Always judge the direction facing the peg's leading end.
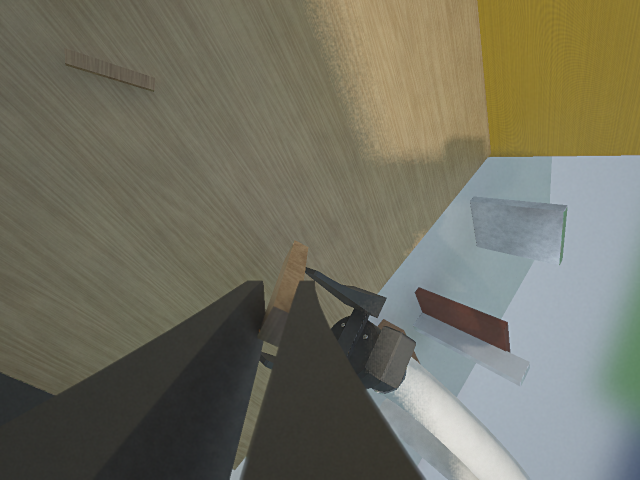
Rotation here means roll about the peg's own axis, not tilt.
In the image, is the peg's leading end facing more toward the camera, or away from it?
away

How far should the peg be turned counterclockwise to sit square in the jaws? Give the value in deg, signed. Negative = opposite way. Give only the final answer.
-28

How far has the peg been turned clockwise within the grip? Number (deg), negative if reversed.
-28
